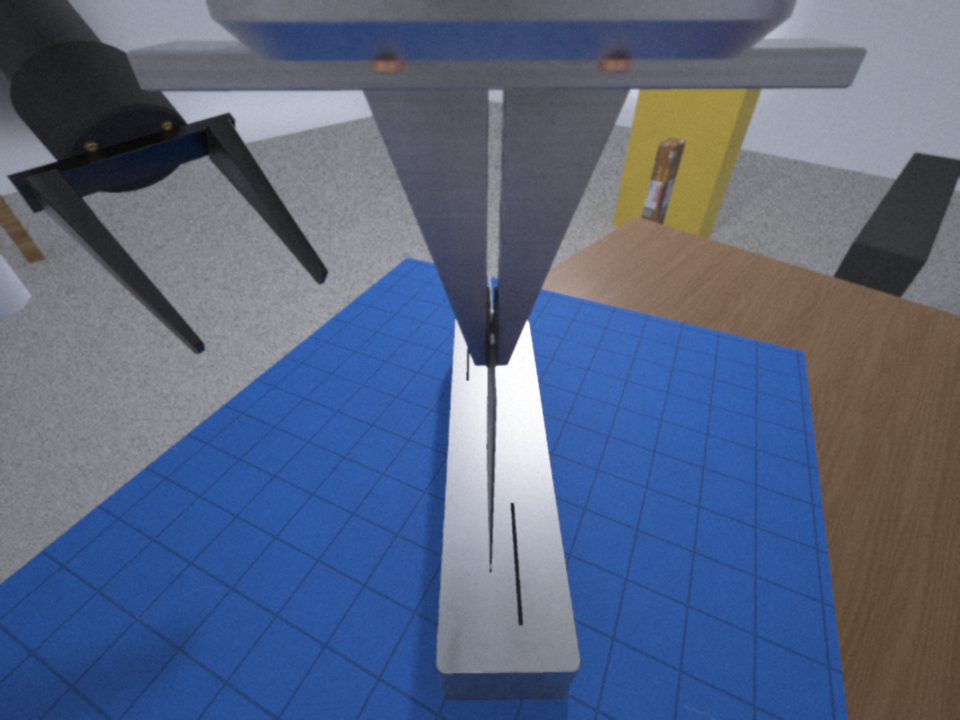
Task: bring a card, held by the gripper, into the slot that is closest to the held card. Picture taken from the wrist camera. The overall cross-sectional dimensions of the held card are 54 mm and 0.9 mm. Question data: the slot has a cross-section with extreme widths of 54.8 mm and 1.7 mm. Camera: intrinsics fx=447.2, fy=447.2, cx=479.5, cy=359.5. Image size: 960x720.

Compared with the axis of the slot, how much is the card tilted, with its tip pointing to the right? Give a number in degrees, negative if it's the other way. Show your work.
Tip at [488, 503]
50 mm back along its center line: [490, 417]
If it were straight, that would be at [490, 417]
The difference has a component of 0.0 px to the right
At about 3.11 px/mm, that's 0.0 / 3.11 = 0.0 mm
Its upper end leans asin(0.0 / 50) = 0° that way
So: 0
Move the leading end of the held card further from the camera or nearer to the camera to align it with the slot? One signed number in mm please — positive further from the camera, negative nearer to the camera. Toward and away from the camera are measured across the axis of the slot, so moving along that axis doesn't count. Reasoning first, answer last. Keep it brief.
Tip at [488, 503], slot at [516, 557]
Gap along the axis ≈ 39.4 mm
Pushed straight in, it lands at [487, 551]
Its miss has a component of 3.5 px further from the camera
Scale that way ≈ 2.18 px/mm
Offset = 3.5 / 2.18 = 1.6 mm
So: -1.6
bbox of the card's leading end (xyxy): [486, 450, 491, 568]
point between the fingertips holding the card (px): [491, 359]
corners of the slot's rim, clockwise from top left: [510, 503], [514, 503], [523, 623], [518, 623]
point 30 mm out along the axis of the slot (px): [519, 522]
